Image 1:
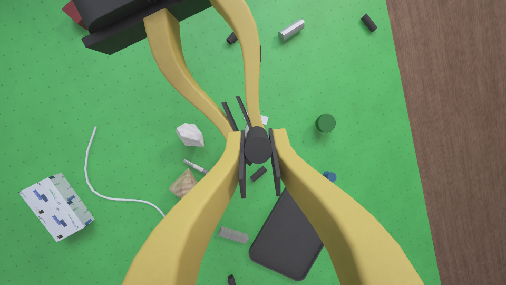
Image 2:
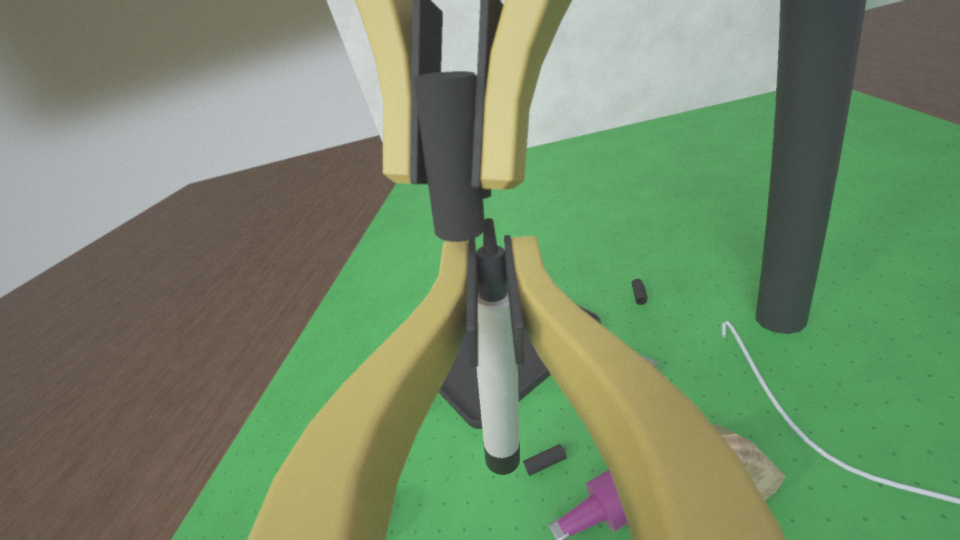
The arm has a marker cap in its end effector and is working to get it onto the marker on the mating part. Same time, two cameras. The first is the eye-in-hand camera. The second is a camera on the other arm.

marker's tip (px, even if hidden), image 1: [250, 150]
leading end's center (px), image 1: [257, 136]
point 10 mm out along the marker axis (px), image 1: [250, 154]
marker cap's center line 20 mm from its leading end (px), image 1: [257, 143]
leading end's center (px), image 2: [459, 230]
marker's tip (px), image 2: [488, 220]
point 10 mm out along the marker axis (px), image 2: [486, 184]
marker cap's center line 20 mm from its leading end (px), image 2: [452, 152]
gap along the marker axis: 0.7 mm
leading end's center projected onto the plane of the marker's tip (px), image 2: [460, 232]
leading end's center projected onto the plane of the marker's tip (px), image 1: [257, 136]
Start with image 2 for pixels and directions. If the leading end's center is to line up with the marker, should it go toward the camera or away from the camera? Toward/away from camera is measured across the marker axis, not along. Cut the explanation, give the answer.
away
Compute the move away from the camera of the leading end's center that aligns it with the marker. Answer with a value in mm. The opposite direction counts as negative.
6.3
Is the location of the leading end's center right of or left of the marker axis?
left
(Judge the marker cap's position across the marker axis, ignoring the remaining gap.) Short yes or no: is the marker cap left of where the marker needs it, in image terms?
Yes
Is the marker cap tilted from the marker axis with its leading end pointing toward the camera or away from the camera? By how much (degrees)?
0.0°
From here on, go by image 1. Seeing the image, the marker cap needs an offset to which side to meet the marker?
The left
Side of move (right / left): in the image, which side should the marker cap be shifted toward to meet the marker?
Left
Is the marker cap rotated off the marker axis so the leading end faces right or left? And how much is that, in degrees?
0.0°
